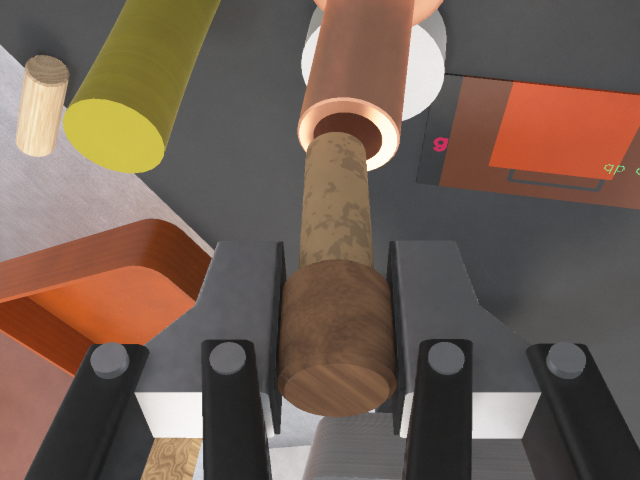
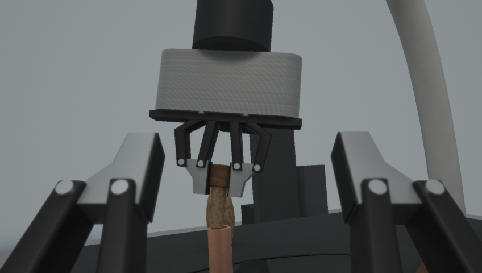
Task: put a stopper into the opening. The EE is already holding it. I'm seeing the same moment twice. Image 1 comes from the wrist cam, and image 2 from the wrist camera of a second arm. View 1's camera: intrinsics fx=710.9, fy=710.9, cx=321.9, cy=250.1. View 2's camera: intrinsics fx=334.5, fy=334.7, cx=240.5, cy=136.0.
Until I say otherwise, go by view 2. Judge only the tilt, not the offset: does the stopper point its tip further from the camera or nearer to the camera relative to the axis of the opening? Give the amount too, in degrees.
3.1° nearer
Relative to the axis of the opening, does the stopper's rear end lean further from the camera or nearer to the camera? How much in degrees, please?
3.1° further
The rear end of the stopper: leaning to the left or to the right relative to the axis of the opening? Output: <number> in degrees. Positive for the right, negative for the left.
8.3
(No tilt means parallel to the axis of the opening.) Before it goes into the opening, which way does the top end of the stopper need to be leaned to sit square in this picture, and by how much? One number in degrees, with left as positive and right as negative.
8.3°
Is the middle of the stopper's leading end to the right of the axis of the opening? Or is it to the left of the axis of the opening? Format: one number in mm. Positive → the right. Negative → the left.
-2.6
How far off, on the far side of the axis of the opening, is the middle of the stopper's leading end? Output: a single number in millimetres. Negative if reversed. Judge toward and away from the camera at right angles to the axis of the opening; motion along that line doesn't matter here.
-2.9
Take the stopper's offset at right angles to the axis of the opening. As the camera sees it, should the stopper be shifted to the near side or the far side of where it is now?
the far side
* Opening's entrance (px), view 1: (347, 138)
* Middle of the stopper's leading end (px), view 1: (335, 155)
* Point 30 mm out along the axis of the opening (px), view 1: (323, 281)
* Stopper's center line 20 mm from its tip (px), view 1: (336, 240)
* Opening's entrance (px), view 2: (219, 227)
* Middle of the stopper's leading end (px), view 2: (215, 226)
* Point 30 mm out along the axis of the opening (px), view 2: (217, 187)
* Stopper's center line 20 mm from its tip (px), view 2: (218, 200)
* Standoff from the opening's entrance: 1.0 mm
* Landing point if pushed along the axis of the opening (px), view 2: (215, 228)
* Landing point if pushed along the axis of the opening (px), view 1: (336, 151)
